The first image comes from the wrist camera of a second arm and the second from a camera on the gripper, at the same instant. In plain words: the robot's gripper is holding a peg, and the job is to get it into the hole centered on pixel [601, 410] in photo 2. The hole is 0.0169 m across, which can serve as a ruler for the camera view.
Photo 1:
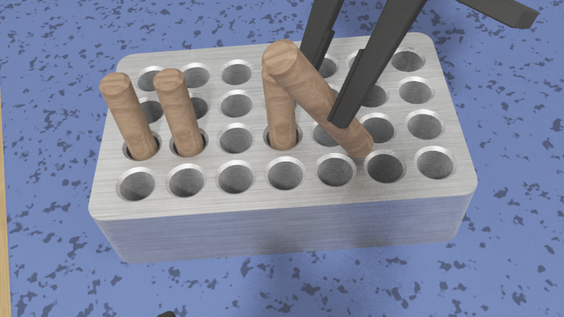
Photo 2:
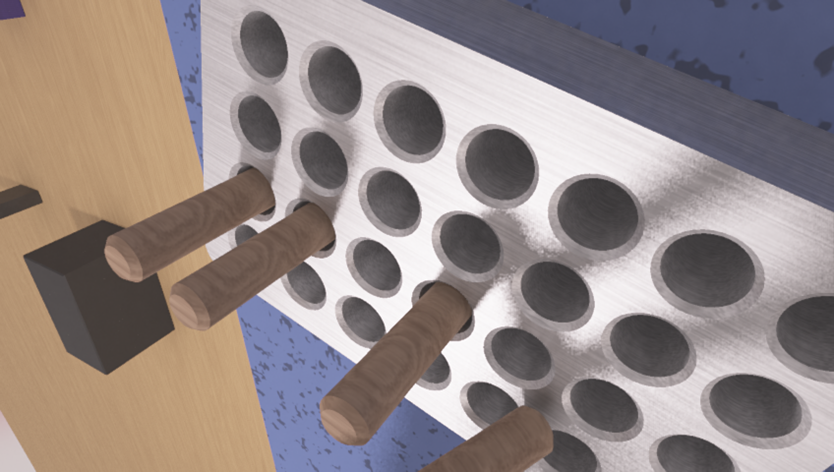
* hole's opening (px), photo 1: (377,127)
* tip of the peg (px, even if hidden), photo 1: (360,146)
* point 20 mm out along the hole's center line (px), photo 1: (381,100)
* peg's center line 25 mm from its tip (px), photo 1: (342,126)
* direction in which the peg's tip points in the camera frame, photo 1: [0.44, 0.33, 0.83]
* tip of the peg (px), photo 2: (540,425)
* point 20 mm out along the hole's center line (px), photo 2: (576,470)
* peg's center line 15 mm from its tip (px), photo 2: (495,455)
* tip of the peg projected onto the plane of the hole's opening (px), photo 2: (544,416)
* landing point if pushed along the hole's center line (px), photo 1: (360,150)
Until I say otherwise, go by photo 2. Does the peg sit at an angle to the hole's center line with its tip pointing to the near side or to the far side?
near side
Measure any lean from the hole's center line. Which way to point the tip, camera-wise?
Away from the camera.
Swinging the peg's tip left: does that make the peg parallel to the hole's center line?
yes
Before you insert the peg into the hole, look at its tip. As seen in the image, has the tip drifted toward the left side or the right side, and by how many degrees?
The right side, 25 degrees
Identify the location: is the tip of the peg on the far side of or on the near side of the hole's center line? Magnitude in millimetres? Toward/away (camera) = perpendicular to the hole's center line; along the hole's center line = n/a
far side, 12.0 mm
